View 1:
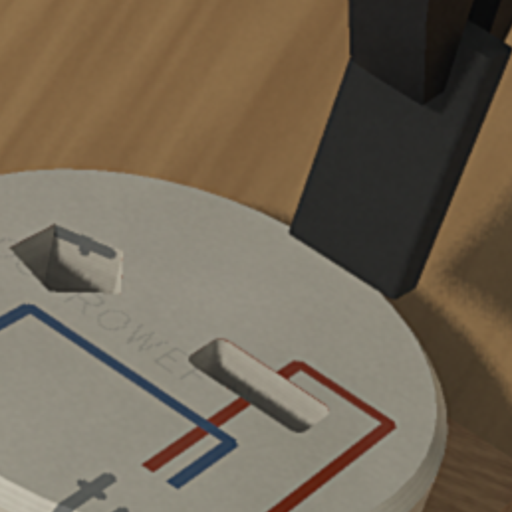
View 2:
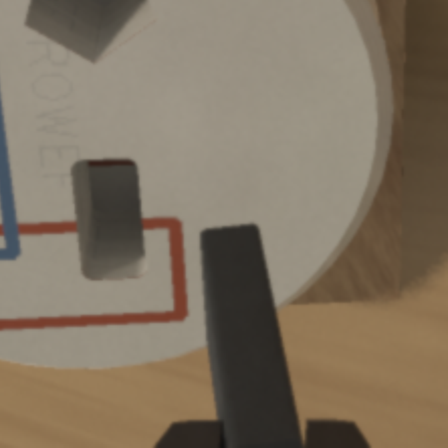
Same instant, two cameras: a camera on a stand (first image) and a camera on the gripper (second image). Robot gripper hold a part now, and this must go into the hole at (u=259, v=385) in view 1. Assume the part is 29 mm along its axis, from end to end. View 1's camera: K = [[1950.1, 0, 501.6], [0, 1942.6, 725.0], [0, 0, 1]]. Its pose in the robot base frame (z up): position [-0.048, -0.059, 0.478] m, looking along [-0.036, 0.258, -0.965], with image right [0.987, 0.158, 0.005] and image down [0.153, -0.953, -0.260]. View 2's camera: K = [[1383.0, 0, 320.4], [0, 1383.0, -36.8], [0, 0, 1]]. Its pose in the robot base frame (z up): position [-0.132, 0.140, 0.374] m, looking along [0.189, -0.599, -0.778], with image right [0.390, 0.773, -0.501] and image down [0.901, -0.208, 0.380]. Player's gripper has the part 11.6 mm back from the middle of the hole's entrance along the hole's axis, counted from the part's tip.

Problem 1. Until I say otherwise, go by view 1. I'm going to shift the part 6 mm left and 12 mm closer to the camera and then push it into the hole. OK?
No. Tilt the part's rear end 2 degrees left and 5 degrees closer to the camera, pivoting on its tip. Then make that move, and slide it straight in.
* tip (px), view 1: [352, 259]
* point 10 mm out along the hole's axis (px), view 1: [281, 312]
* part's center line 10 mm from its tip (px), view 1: [382, 180]
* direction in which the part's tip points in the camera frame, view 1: [-0.37, 0.70, 0.61]
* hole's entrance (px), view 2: [109, 220]
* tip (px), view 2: [232, 285]
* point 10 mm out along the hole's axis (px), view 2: [101, 279]
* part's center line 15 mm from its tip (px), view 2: [249, 389]
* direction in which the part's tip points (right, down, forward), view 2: [-0.16, -0.42, 0.89]
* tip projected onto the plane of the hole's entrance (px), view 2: [232, 216]
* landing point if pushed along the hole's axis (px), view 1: [325, 341]

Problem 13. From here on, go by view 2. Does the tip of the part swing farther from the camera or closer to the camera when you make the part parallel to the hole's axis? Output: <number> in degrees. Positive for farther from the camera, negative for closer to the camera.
-1
